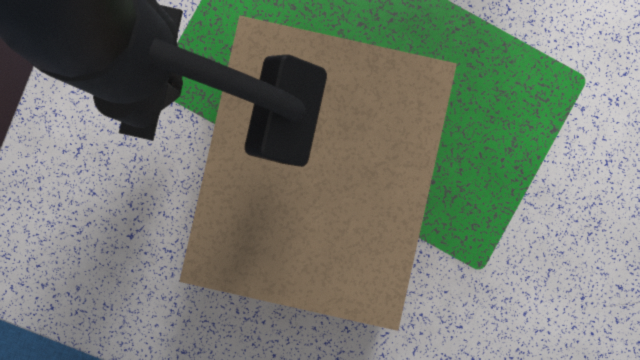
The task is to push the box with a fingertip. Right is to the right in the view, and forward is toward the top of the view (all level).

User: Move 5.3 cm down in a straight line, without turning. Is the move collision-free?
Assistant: Yes.
